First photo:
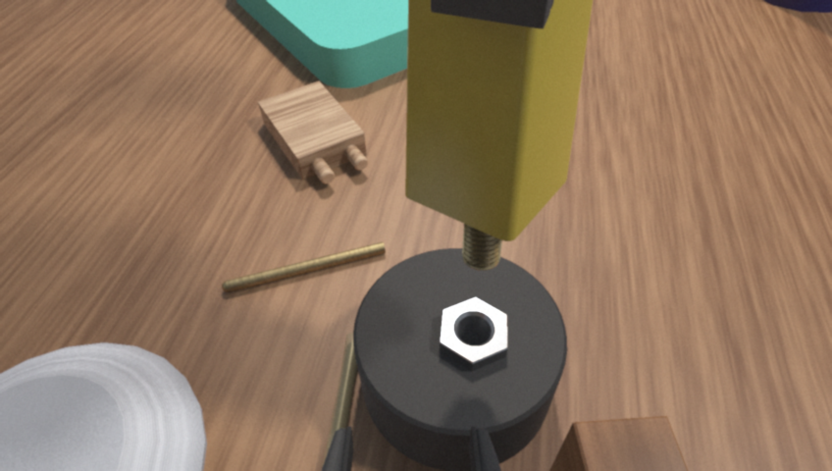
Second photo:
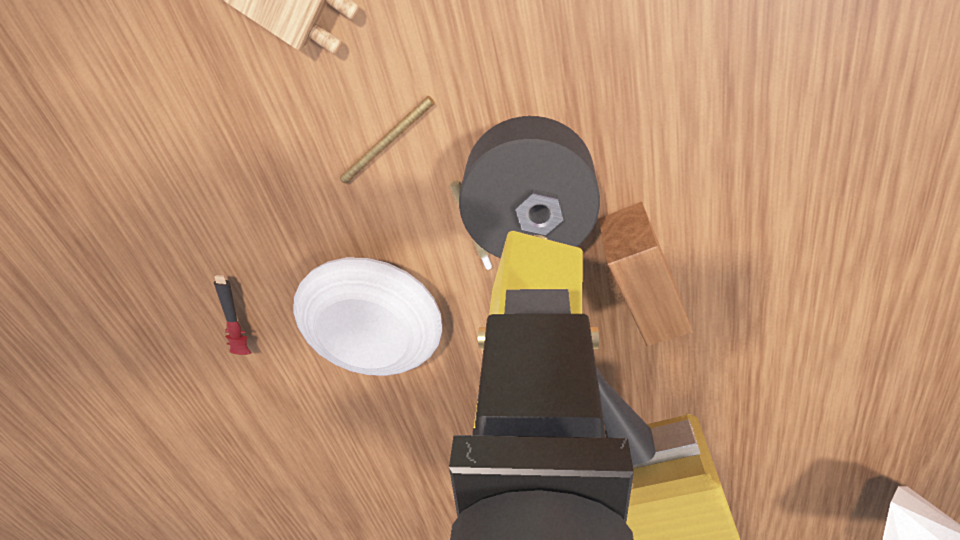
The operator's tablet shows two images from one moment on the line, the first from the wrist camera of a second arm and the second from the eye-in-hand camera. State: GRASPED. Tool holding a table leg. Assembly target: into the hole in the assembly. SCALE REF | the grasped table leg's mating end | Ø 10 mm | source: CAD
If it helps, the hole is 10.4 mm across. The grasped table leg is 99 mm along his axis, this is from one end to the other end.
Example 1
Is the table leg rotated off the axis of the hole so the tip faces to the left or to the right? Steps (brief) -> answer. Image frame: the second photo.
Tip at [538, 244]
30 mm back along its center line: [535, 280]
If it were straight, that would be at [538, 288]
The difference has a component of 3.2 px to the left
At about 2.73 px/mm, that's 3.2 / 2.73 = 1.2 mm
Its back end leans asin(1.2 / 30) = 2° that way, so its tip points to the right
=> Right
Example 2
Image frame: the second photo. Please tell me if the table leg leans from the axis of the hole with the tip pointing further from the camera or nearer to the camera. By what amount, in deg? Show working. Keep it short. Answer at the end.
Tip at [538, 244]
30 mm back along its center line: [535, 280]
If it were straight, that would be at [538, 288]
The difference has a component of 7.2 px nearer to the camera
At about 2.18 px/mm, that's 7.2 / 2.18 = 3.3 mm
Its back end leans asin(3.3 / 30) = 6° that way, so its tip points further from the camera
=> 6 degrees further
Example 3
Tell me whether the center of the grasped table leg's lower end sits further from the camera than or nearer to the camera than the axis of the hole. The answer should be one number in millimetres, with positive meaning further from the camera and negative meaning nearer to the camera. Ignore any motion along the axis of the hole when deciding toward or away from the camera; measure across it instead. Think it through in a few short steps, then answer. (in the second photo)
The second photo: tip at [538, 244], hole at [539, 215]
The first photo: tip at [480, 258], hole at [474, 328]
Let g be the gap along the axis, d the offset away from the second photo's camera, and s the offset to the right in the second photo
s ≈ -0.8 mm
In the second photo it looks 12.2 mm out along the axis: 0.49 g + 0.87 d = 12.2
In the first photo it looks 18.2 mm out along the axis: 0.53 g - 0.84 d - 0.16 s = 18.2
Solving: g = 29.8 mm, d = -2.7 mm
=> -2.7
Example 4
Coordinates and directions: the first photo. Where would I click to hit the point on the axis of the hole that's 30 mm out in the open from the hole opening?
[480, 266]
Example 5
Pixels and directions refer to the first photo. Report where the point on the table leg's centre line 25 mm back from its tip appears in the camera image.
[487, 180]
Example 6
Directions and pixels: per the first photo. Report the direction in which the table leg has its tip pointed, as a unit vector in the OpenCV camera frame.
[0.02, 0.75, 0.66]
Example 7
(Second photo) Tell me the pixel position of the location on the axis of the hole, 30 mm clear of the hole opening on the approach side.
[540, 250]
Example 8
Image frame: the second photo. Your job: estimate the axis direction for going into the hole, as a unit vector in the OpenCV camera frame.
[0.08, -0.57, 0.82]
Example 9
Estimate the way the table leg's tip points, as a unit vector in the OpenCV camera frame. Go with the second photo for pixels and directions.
[0.13, -0.47, 0.87]
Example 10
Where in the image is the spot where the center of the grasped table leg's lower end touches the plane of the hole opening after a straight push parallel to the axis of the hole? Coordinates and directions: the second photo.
[537, 210]
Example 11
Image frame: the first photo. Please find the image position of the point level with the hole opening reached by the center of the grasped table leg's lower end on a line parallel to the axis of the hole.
[474, 319]
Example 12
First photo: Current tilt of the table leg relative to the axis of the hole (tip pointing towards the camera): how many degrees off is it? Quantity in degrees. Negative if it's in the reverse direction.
7
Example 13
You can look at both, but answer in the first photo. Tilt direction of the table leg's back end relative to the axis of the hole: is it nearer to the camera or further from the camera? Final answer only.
Further
